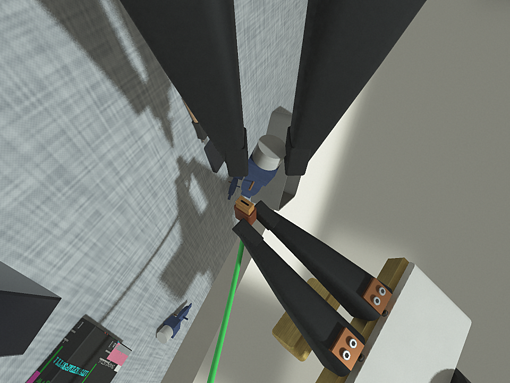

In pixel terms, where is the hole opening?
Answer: (244, 202)
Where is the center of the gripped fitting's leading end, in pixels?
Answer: (245, 195)
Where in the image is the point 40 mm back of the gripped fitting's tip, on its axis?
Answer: (265, 159)
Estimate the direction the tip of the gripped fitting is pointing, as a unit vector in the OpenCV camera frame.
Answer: [-0.27, 0.45, 0.85]
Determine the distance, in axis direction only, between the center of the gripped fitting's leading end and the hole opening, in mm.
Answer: 12 mm
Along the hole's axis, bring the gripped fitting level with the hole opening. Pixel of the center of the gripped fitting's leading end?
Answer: (245, 204)
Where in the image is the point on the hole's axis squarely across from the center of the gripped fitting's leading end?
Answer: (244, 193)
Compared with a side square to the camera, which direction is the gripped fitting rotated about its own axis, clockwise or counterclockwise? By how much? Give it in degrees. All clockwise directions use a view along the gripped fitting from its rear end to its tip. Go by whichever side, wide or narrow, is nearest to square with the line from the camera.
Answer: Unclear from this view: probably between 3° clockwise and 25° counterclockwise. I'd look again from closer, or from another side.
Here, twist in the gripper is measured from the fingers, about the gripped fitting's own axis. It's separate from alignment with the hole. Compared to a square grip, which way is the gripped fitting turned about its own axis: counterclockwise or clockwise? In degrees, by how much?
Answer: Hard to tell from this view: probably between 40° clockwise and 12° clockwise. I'd look again from closer, or from another side.
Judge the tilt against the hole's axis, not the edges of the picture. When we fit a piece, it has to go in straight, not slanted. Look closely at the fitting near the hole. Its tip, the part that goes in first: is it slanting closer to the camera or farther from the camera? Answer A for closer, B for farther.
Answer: B
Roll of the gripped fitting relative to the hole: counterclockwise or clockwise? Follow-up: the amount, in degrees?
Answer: Unclear from this view: probably between 3° counterclockwise and 30° counterclockwise. I'd look again from closer, or from another side.
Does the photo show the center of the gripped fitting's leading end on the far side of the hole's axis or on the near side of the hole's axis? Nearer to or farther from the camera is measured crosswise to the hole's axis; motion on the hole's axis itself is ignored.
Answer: Near side
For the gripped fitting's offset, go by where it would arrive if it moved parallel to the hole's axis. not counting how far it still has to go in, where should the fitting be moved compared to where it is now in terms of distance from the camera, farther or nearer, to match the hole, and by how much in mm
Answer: farther, 1 mm
